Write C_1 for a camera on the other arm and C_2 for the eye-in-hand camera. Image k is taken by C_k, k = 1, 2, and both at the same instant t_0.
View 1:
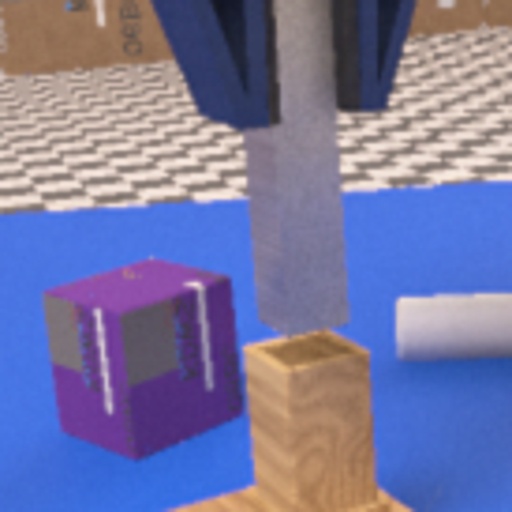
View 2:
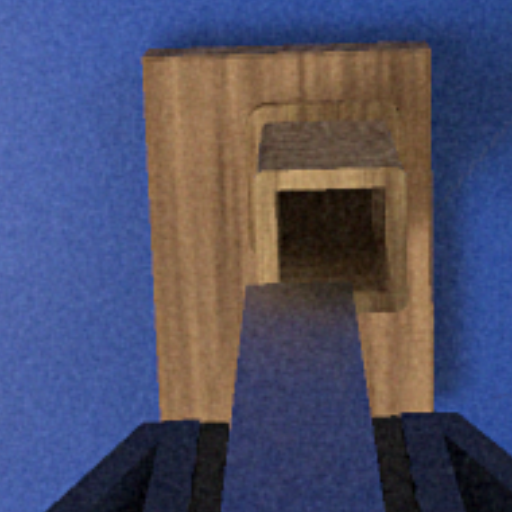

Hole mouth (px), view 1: (305, 349)
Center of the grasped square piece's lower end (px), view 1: (303, 323)
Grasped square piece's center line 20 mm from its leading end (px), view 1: (294, 193)
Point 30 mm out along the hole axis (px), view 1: (292, 163)
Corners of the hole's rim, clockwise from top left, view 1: (258, 347), (320, 333), (353, 351), (290, 366)
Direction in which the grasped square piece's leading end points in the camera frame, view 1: [0.06, 0.95, 0.31]
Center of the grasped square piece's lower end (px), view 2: (300, 332)
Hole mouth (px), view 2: (331, 242)
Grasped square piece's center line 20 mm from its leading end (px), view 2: (301, 417)
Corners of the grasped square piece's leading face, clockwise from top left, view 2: (246, 283), (351, 280), (353, 380), (249, 383)
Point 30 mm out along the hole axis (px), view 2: (343, 349)
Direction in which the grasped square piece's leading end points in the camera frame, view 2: [-0.01, -0.18, 0.98]
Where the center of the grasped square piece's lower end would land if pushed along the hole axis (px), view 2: (300, 308)
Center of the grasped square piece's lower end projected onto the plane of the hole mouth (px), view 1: (306, 366)
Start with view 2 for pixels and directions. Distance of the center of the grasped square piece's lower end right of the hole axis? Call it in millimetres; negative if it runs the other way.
-3.7
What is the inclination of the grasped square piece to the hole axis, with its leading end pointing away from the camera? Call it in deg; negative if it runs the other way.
0
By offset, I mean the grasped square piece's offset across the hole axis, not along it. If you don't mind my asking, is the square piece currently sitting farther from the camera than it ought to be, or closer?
farther
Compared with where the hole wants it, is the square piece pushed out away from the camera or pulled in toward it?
Pushed out
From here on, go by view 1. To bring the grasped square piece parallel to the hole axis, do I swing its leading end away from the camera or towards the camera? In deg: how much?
0 degrees
